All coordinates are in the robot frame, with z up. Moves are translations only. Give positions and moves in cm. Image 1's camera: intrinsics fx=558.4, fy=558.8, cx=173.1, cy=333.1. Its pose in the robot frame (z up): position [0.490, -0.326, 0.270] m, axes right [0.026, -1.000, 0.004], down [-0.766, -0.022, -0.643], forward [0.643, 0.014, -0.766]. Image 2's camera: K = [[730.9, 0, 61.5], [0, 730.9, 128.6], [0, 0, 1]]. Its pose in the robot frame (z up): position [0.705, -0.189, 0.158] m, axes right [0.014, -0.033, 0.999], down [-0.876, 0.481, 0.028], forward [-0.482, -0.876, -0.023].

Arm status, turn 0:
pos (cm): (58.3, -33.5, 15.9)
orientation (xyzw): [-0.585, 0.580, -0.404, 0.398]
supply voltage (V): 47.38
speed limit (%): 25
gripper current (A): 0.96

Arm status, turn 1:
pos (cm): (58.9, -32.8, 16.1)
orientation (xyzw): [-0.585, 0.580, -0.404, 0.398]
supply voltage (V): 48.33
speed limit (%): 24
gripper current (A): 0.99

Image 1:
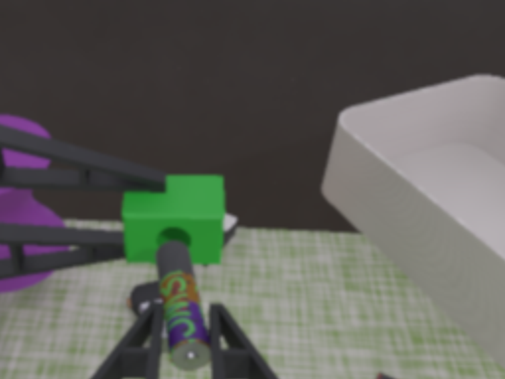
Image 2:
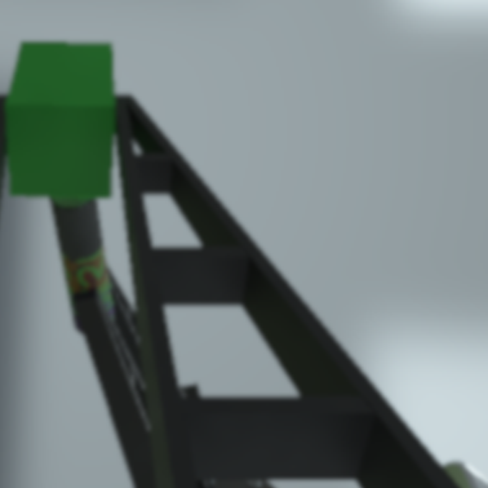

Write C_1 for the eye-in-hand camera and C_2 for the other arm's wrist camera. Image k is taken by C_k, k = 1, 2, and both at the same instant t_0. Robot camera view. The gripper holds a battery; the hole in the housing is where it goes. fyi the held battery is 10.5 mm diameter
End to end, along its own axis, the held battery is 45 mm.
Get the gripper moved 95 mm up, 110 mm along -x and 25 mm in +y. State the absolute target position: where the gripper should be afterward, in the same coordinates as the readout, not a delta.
(47.9, -30.3, 25.6)
